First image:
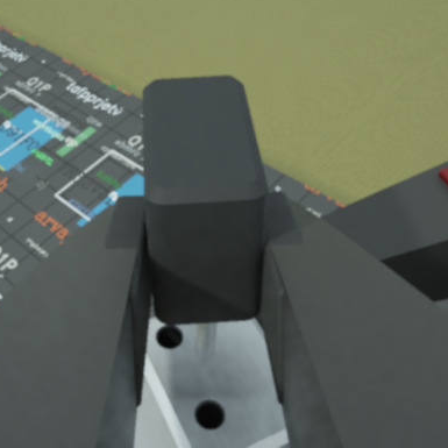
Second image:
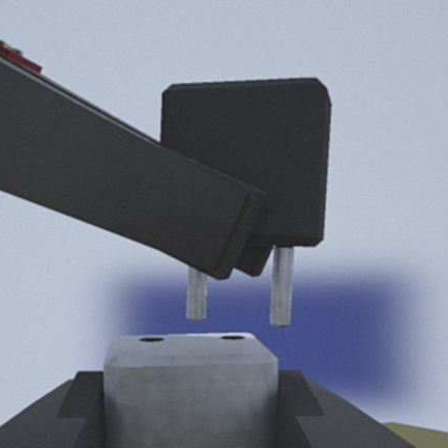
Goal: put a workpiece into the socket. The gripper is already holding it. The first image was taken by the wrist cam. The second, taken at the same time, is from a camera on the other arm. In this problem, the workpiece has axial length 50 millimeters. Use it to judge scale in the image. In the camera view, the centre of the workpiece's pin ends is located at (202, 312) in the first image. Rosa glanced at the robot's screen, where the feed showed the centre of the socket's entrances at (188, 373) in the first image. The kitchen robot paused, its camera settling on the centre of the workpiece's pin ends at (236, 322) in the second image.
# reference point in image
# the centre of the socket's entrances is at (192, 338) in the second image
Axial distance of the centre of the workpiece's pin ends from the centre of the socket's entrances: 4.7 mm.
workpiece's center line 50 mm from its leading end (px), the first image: (198, 125)
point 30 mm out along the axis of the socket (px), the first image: (193, 280)
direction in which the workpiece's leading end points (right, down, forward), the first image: [0.04, 0.81, 0.58]
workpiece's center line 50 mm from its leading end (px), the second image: (248, 91)
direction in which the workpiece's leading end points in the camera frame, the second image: [-0.04, 1.00, 0.08]
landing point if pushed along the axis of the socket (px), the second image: (237, 343)
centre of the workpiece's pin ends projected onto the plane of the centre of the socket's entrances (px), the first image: (201, 325)

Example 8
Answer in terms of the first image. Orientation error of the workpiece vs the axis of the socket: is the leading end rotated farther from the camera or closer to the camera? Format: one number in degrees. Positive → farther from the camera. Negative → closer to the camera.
-2

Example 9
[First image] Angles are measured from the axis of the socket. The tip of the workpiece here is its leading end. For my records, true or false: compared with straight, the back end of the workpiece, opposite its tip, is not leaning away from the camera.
False

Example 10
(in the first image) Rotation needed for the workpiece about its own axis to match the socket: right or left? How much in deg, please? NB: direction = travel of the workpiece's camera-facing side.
right, 22°

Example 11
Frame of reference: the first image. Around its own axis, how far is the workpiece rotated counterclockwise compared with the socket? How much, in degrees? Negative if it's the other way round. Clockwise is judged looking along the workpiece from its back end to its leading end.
-22

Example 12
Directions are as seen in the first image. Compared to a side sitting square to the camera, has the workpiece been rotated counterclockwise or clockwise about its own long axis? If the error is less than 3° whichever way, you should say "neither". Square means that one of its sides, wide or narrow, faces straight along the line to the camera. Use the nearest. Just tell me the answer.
counterclockwise

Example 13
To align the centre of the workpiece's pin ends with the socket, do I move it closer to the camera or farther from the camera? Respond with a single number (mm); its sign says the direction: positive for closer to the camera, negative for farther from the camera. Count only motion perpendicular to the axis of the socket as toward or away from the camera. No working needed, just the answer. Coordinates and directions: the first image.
11.8

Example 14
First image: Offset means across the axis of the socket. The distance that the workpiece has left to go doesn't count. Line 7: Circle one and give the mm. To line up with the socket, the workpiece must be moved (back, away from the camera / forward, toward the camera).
Forward, toward the camera, 11.8 mm

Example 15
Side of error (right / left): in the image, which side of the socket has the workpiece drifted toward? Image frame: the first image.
Right

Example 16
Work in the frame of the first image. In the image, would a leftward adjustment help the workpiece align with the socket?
Yes

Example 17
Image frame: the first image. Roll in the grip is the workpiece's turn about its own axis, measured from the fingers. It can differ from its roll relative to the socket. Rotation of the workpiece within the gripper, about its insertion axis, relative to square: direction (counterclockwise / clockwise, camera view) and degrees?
counterclockwise, 3°

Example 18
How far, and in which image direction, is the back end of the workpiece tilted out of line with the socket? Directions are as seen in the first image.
3° to the left

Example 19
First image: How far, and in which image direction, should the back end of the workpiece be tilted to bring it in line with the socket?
3° to the right
